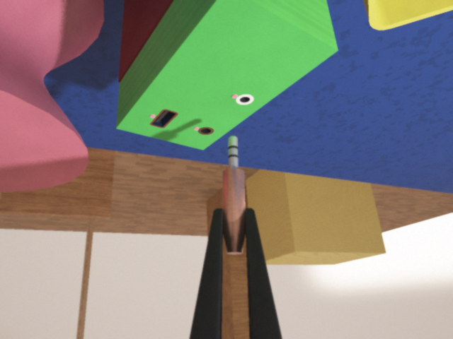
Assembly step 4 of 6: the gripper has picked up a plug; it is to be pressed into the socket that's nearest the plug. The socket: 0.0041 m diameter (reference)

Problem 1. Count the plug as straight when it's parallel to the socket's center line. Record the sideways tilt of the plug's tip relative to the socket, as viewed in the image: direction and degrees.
Right, 3.1°

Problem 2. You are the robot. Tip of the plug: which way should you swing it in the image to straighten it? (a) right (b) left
b

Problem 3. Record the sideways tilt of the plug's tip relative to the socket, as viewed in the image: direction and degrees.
Right, 3.1°

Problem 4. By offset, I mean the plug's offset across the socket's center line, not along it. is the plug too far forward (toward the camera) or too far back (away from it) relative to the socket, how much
too far back, 2.3 mm

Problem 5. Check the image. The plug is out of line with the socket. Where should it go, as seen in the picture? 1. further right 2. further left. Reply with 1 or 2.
1
